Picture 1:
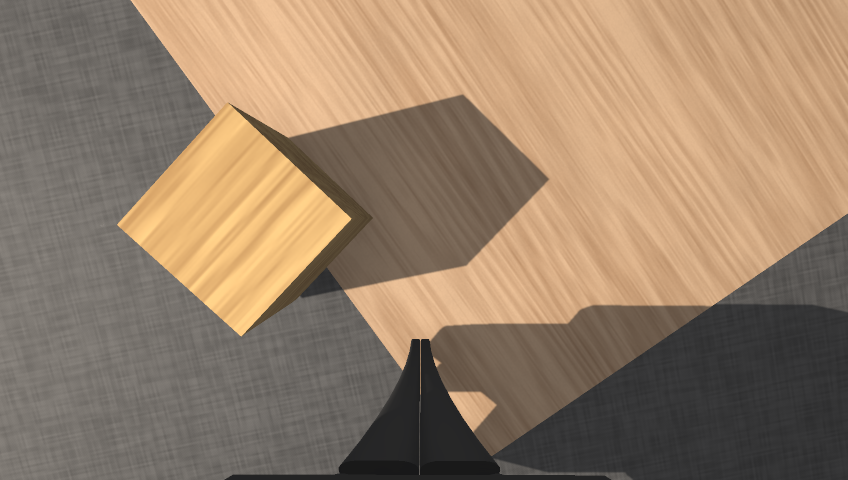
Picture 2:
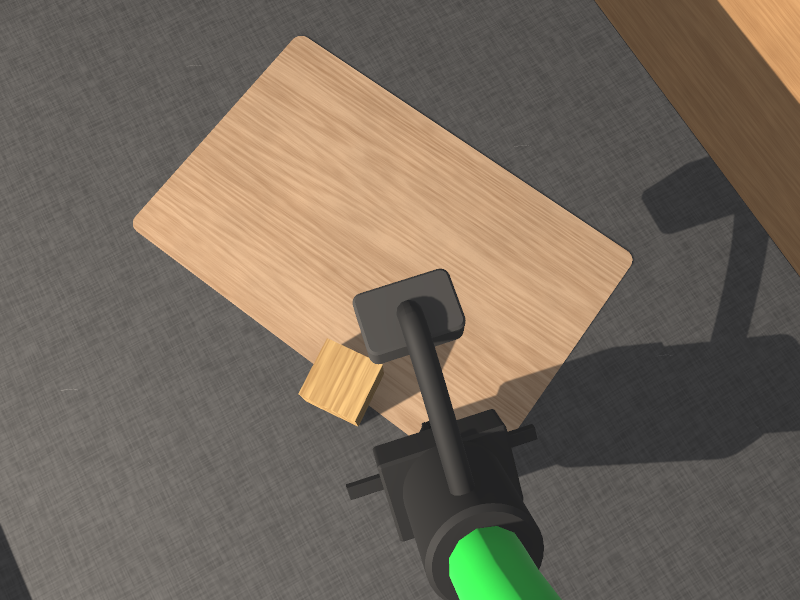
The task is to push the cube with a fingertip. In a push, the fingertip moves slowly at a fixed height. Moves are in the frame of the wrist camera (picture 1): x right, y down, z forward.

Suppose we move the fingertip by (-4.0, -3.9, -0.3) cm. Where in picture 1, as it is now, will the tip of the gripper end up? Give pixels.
(309, 240)

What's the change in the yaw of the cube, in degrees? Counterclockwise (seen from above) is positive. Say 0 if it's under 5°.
0
